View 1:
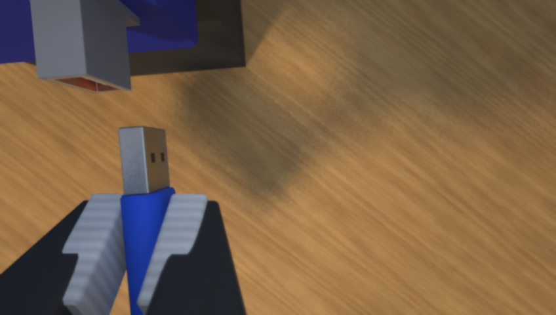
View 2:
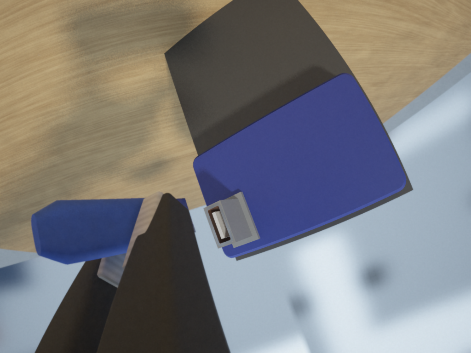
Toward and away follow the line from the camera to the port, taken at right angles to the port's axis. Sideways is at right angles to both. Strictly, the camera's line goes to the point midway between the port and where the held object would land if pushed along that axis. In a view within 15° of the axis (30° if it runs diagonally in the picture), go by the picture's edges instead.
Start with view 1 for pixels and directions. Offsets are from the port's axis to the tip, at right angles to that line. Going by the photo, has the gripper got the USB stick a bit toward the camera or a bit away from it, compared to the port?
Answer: A bit away from the camera, 2.6 mm.
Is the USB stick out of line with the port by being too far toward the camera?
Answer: No
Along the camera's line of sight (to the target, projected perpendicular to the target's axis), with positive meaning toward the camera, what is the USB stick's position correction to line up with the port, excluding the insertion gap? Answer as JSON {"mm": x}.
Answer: {"mm": 2.6}
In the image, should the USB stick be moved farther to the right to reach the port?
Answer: No
